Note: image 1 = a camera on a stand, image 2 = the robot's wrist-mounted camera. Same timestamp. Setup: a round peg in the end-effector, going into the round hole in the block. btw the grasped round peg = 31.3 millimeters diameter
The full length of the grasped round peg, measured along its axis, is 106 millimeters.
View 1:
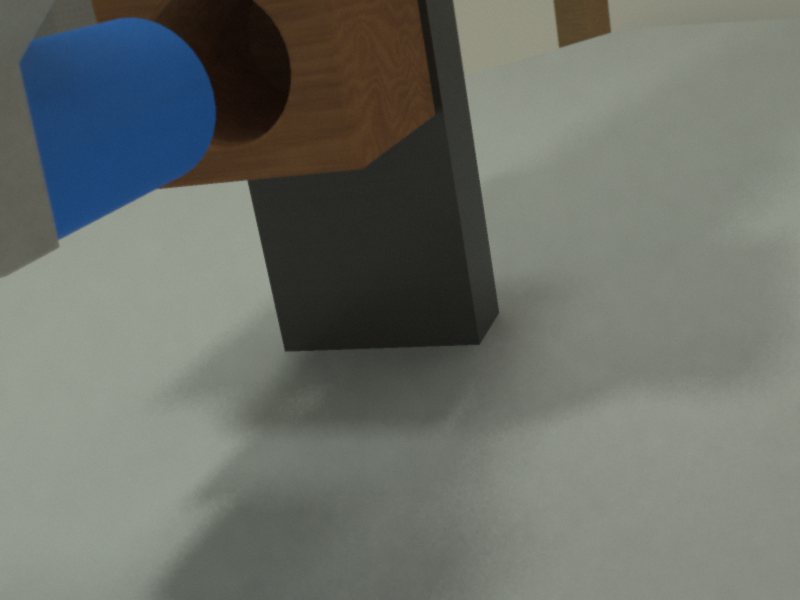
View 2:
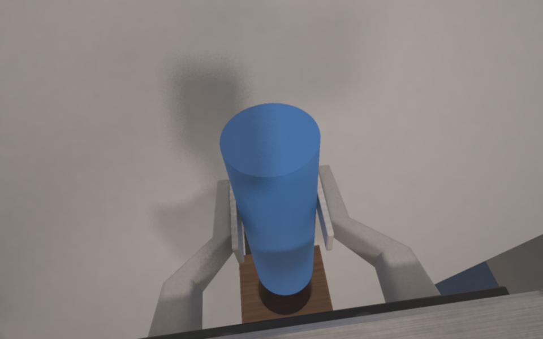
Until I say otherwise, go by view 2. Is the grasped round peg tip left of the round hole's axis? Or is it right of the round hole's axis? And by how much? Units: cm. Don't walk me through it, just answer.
Right, 0.19 cm

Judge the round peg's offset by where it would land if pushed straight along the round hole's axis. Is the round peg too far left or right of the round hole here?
right

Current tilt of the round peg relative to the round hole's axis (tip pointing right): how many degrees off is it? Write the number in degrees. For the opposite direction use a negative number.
-1

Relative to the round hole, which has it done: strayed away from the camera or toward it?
away

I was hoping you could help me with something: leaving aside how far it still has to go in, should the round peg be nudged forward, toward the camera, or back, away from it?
forward

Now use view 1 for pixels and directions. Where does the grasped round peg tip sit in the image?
x=141, y=102

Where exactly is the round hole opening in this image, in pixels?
x=215, y=69

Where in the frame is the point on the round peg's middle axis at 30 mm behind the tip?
x=45, y=138

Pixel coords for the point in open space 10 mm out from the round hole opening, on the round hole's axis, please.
x=193, y=77

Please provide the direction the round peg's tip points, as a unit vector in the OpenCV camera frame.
[0.32, -0.36, 0.88]

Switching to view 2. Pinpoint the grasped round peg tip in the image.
x=284, y=266

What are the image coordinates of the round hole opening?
x=284, y=286

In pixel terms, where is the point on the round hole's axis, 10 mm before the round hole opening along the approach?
x=283, y=280

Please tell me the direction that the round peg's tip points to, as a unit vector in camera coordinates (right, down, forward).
[0.08, 0.61, 0.79]

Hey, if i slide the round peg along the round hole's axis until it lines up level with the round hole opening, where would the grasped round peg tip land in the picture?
x=287, y=283

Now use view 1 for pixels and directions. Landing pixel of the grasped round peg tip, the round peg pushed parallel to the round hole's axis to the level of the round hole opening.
x=209, y=76
